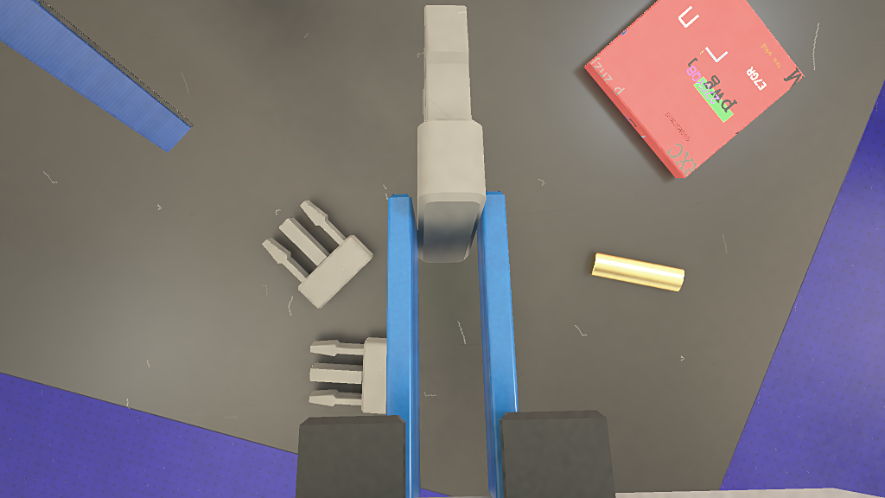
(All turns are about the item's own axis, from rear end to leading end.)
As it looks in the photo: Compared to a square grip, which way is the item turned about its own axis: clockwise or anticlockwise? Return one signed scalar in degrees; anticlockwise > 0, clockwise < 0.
-4
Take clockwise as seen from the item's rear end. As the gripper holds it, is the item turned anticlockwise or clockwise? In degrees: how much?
Clockwise, 4 degrees
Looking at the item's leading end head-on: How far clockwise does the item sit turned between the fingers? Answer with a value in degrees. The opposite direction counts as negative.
-4
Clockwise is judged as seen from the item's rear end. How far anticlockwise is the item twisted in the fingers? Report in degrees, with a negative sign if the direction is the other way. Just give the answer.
-4
